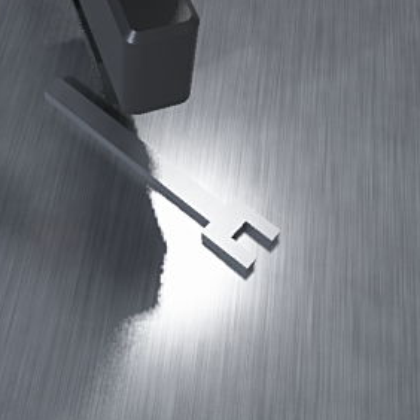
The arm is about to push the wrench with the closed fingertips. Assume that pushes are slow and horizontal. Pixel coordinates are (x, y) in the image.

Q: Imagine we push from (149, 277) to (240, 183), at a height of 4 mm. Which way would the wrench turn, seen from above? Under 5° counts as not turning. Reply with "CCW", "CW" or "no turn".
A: CCW
